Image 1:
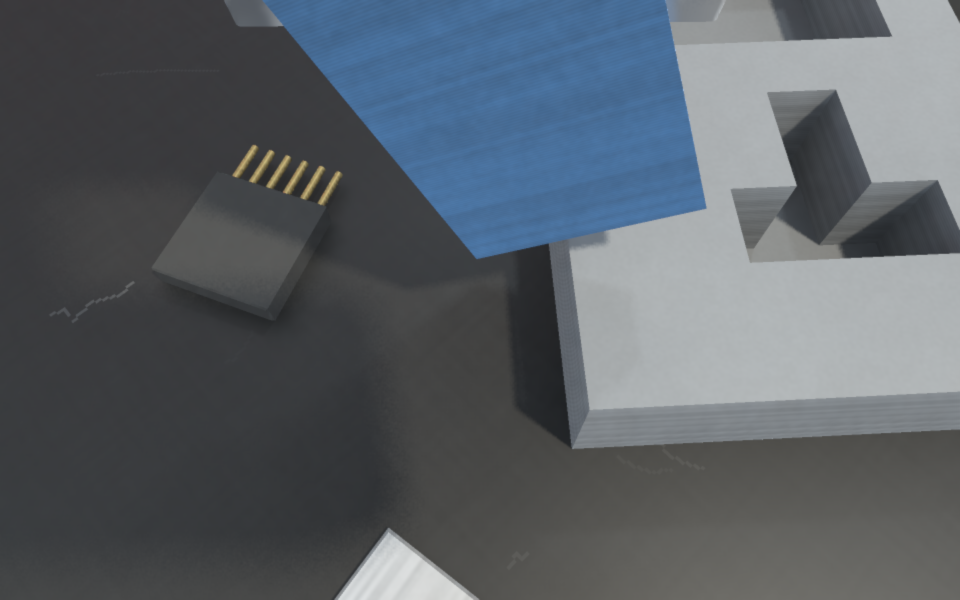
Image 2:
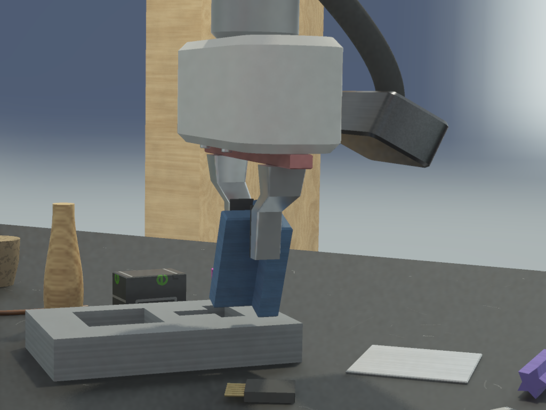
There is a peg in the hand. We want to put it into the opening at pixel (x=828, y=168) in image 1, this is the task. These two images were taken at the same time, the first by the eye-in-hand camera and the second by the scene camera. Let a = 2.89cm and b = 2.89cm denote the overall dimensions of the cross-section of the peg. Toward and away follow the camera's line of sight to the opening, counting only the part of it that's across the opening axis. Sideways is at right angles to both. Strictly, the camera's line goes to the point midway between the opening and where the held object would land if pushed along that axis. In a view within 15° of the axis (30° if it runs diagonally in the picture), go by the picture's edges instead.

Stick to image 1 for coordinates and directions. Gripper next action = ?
Swing the peg's top 19.5° right and 11.0° to the far side, pivoting on its bottom. Roll it 2.3° counterclockwise, as seen from its top. Move the peg 32.9 mm right and 23.8 mm to the far side. Then guide it straight in.
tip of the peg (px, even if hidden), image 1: (577, 146)
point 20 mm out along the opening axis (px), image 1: (900, 69)
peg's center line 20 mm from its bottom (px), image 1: (529, 36)
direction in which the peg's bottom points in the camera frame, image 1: [0.38, 0.42, 0.82]
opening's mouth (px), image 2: (205, 311)
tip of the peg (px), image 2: (240, 302)
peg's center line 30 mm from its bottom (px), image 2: (248, 248)
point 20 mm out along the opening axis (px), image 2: (206, 273)
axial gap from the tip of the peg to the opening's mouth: 12.0 mm
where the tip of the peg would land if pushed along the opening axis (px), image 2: (239, 326)
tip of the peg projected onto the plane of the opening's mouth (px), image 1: (567, 199)
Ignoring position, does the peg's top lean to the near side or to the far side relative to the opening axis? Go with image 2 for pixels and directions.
near side
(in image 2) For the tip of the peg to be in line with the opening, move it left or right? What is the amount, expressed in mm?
left, 17.0 mm
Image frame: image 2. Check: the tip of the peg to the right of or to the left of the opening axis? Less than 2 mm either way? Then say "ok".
right
